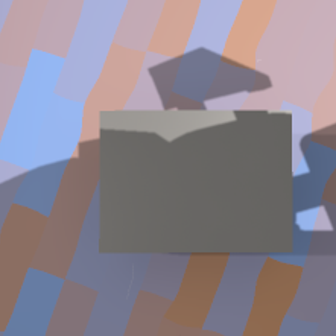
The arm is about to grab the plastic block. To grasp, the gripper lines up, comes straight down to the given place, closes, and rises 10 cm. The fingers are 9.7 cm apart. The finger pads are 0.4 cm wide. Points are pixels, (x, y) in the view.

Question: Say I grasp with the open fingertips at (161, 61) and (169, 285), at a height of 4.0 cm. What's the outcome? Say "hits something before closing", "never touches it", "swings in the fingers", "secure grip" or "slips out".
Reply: secure grip
